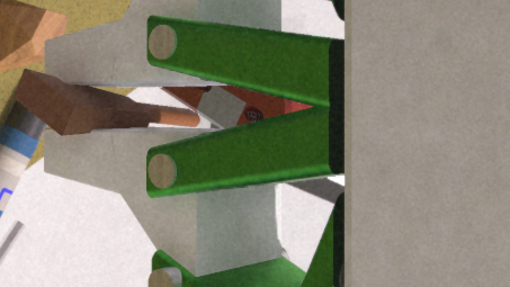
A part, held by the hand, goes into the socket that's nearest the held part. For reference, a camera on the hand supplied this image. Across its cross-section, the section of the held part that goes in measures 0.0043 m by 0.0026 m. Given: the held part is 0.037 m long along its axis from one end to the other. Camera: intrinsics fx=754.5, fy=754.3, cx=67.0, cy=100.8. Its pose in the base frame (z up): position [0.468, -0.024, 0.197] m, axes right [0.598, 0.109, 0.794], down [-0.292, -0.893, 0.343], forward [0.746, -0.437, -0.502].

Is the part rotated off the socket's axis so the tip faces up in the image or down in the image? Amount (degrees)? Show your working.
Tip at [191, 118]
30 mm back along its center line: [75, 104]
If it were straight, that would be at [70, 114]
The difference has a component of 10.2 px up in the image
At about 6.45 px/mm, that's 10.2 / 6.45 = 1.6 mm
Its rear end leans asin(1.6 / 30) = 3° that way, so its tip points down in the image
So: down, 3°

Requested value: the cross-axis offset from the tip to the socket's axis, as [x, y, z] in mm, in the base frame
[1.1, -1.1, -4.9]

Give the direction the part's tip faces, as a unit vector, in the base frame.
[0.92, -0.30, 0.24]

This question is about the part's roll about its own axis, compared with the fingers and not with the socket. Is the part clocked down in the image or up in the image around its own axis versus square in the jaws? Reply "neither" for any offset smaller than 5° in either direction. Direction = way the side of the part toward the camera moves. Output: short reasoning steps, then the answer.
Across its tip, its midline runs from [188, 124] to [194, 111]
Square in the fingers, that would run from [191, 125] to [191, 110]
So it's rolled about 27° down in the image
So: down

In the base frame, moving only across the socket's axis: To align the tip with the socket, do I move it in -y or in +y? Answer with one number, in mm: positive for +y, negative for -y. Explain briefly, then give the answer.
Move down in the image ≈ -0.9 mm, along [-0.32, -0.89, 0.33]
Move away from the camera ≈ 5.1 mm, along [0.15, -0.39, -0.91]
y: -0.9 × -0.89 + 5.1 × -0.39 = -1.2 mm
So: -1.2

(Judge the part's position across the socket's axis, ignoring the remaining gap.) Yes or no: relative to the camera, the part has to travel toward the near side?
No

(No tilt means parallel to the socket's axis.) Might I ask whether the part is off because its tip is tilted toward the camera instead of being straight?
No

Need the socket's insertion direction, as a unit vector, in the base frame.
[0.94, -0.24, 0.26]

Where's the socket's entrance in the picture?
[253, 115]

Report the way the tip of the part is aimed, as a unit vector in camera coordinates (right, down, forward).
[0.71, 0.08, 0.70]

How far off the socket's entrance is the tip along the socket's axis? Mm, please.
27.6 mm

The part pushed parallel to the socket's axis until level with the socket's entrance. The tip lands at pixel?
[274, 120]
